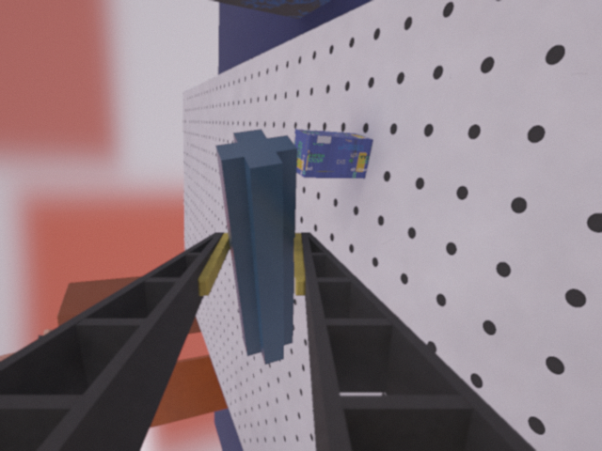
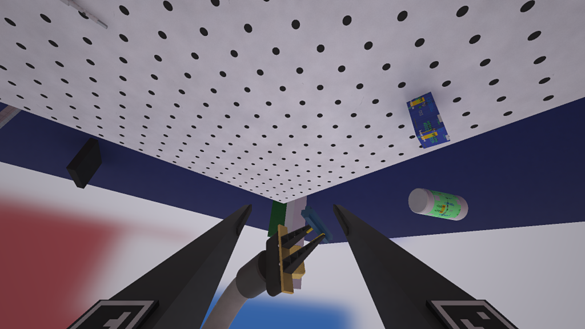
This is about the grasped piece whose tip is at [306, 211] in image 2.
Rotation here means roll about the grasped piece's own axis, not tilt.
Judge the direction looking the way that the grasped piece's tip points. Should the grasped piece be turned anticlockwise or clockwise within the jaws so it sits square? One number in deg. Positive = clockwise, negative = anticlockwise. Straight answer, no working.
18.4
